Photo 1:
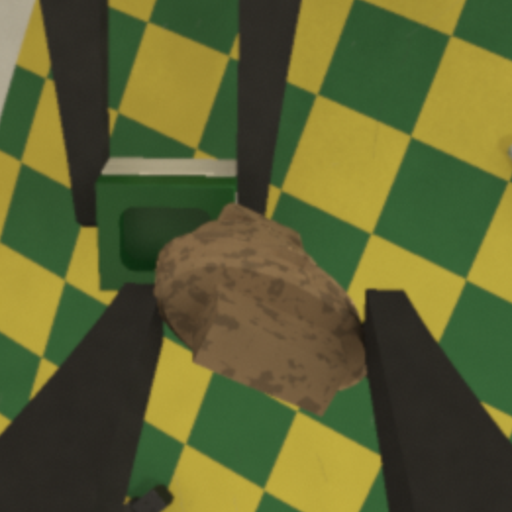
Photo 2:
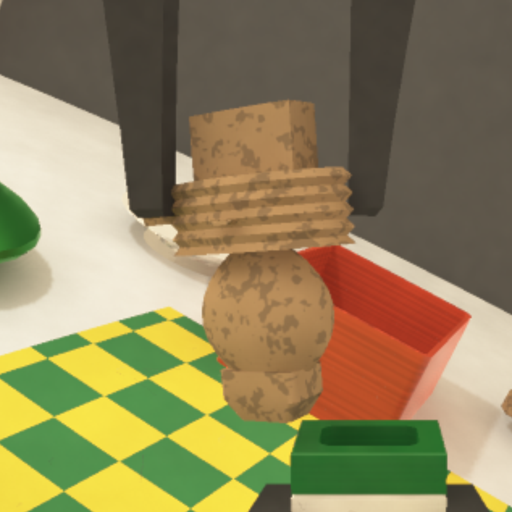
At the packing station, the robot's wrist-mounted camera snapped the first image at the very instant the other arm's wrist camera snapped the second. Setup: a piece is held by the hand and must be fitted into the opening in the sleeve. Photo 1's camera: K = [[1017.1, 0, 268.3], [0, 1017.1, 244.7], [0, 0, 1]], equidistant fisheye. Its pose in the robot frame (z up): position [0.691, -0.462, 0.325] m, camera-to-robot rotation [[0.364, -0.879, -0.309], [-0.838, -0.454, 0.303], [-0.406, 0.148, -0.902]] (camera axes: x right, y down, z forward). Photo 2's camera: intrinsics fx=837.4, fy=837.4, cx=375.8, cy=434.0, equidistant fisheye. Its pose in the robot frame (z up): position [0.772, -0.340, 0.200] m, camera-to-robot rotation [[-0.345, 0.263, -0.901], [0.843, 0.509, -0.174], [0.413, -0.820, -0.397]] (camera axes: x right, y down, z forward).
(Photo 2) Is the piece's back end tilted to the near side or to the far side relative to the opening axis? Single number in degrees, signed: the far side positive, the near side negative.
1

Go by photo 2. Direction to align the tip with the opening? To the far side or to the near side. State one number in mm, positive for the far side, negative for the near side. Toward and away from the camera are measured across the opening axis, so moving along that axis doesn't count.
2

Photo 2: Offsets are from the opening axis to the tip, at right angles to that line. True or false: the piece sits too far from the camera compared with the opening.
False

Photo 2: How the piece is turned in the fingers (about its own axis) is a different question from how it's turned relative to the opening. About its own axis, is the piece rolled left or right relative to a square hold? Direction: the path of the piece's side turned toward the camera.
left

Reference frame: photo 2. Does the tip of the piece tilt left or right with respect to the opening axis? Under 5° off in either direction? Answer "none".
none

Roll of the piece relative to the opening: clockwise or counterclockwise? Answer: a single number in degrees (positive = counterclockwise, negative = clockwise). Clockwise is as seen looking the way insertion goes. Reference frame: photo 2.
-26

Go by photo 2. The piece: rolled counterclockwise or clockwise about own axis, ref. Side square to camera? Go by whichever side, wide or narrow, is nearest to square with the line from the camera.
clockwise
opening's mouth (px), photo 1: (165,240)
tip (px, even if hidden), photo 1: (251,235)
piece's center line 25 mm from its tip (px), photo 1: (258,278)
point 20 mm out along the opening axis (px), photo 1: (156,271)
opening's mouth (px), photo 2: (369,435)
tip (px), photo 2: (275,416)
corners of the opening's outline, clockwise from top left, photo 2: (322,425), (416,425), (420,445), (317,445)
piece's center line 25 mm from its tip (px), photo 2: (264,296)
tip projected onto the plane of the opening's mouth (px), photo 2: (276,439)
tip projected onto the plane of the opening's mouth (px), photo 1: (252,228)
